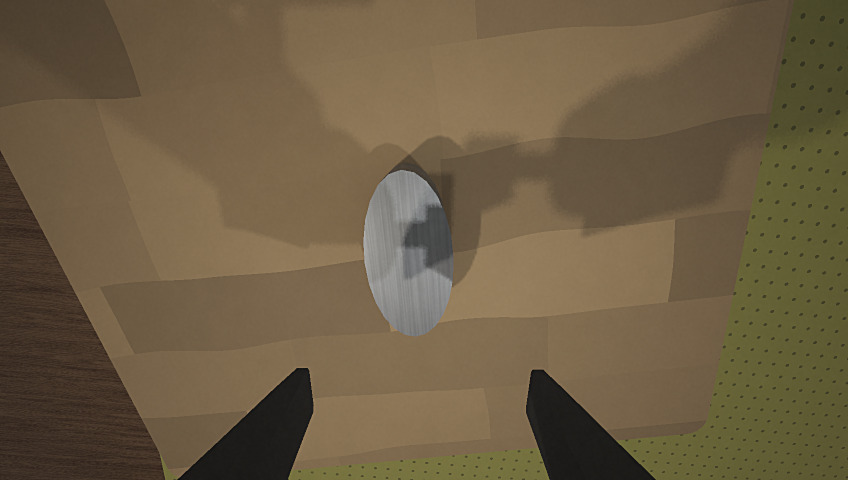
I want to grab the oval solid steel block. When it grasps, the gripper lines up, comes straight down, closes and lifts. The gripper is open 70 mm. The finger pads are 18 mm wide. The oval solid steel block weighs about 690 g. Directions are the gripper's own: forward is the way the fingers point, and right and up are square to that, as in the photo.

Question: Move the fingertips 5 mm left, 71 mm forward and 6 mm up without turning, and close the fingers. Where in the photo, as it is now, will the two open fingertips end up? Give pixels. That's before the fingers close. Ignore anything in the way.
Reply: (345, 277) and (479, 278)

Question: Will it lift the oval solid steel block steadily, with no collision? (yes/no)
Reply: yes
